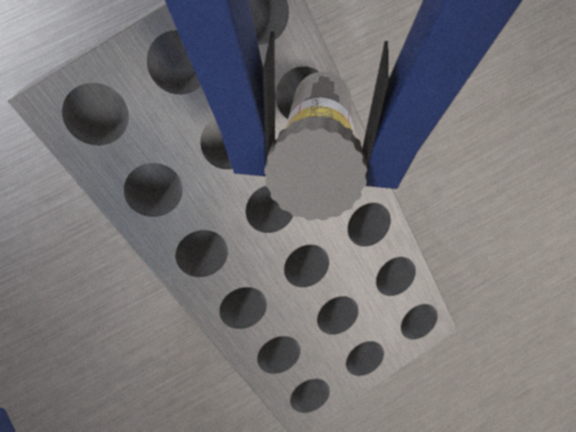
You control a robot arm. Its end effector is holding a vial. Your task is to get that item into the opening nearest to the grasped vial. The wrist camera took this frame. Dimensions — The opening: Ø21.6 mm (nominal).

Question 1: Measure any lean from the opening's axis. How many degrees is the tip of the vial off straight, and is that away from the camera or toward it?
17°, away from the camera

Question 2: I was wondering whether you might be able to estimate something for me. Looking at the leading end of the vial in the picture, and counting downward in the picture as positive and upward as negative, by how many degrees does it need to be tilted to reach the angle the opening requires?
+16°

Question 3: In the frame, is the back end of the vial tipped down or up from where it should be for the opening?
down

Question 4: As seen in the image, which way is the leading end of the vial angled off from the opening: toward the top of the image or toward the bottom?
top

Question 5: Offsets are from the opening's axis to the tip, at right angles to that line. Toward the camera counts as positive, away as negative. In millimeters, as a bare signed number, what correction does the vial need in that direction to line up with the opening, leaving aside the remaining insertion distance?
4

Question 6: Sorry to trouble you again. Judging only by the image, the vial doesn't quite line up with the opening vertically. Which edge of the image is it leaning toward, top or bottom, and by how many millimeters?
Top, 2 mm

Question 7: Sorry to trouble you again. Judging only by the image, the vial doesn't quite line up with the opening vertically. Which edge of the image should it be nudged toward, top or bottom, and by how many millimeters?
Bottom, 2 mm
